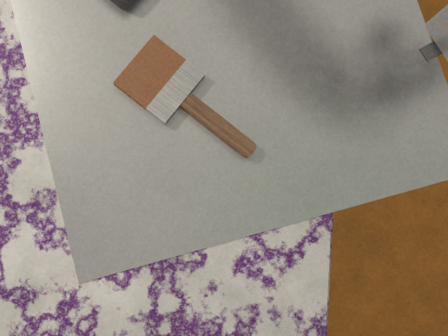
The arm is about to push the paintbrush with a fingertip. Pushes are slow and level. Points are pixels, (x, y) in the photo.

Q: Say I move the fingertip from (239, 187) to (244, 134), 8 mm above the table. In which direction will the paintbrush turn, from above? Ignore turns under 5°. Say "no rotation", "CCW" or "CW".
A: CCW
